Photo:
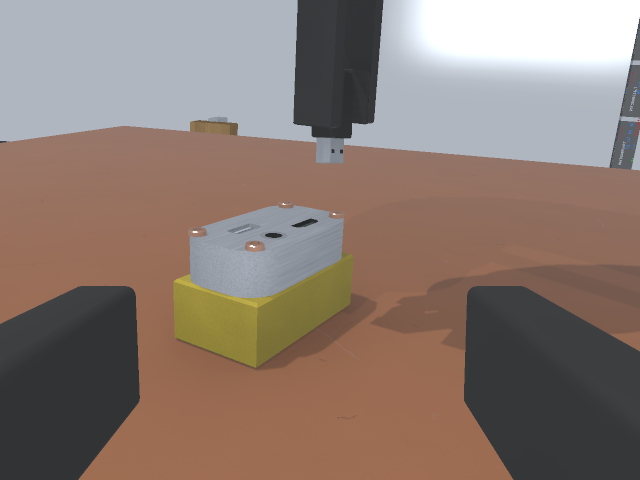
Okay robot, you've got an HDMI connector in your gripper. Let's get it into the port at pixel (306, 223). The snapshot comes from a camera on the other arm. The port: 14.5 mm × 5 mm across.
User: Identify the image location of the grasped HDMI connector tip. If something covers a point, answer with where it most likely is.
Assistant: (331, 163)
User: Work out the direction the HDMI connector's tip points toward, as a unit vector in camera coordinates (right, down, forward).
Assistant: [-0.02, 0.99, 0.15]
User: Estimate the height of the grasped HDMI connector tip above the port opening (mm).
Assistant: 24.5
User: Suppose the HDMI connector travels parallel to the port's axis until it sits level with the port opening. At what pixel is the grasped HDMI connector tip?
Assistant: (327, 228)
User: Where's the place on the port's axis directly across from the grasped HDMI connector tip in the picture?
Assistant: (308, 159)
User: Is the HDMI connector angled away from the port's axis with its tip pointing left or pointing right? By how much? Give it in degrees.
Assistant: 2° right
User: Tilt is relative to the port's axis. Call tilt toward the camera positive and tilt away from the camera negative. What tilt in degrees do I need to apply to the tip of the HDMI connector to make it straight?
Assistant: -8°
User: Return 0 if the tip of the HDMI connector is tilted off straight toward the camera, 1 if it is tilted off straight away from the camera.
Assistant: 0
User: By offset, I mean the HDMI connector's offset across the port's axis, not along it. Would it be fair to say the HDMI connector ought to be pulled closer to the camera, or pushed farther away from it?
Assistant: pushed
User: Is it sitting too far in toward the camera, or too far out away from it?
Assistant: Too far in toward the camera
